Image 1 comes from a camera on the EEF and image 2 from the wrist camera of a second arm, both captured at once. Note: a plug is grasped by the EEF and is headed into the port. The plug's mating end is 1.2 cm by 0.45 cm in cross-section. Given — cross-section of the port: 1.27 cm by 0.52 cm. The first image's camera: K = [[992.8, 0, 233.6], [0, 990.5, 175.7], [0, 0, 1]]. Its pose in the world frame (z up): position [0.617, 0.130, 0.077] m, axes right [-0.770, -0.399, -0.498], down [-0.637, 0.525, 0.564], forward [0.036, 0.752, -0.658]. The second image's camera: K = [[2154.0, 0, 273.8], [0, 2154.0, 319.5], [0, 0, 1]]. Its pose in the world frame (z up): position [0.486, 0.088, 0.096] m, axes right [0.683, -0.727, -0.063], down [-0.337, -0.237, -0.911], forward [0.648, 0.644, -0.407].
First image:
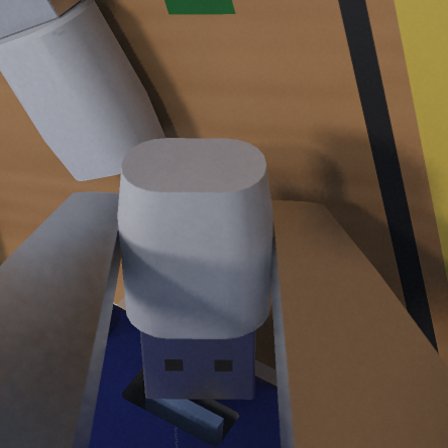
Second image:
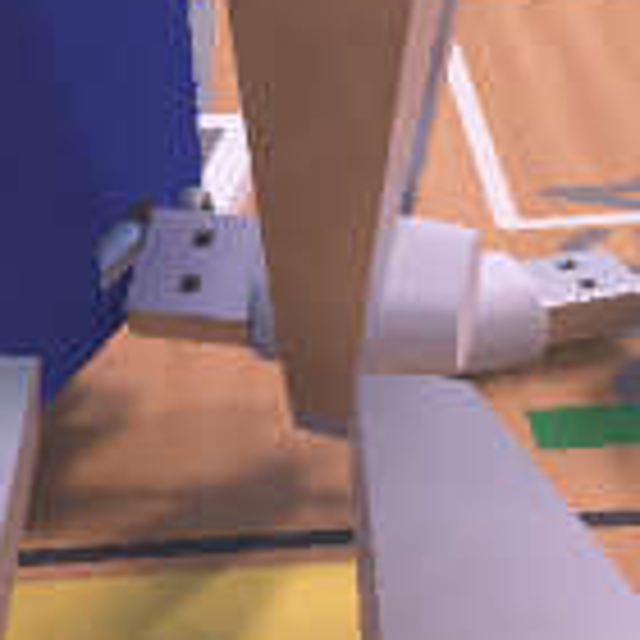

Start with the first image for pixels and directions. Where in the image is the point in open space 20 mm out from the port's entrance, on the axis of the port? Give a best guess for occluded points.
[183, 286]

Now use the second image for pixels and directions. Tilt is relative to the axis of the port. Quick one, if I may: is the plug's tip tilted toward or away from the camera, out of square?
Toward

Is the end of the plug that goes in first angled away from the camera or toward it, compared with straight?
toward

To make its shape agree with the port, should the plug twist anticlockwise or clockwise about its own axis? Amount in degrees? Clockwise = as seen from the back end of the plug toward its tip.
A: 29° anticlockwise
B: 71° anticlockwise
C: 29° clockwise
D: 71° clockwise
C

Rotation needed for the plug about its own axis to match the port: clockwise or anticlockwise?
Clockwise

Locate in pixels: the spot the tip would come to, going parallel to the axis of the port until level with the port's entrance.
[125, 269]

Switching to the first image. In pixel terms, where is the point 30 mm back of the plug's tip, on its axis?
[194, 170]

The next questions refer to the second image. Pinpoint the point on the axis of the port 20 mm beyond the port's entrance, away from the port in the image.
[331, 255]

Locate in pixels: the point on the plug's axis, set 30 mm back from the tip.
[461, 299]

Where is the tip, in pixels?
[141, 271]

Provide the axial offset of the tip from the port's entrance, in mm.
1.7 mm

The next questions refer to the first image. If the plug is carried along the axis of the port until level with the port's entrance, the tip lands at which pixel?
[200, 393]

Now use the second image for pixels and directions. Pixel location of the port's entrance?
[127, 240]

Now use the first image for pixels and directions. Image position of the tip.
[200, 384]

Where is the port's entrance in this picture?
[179, 405]
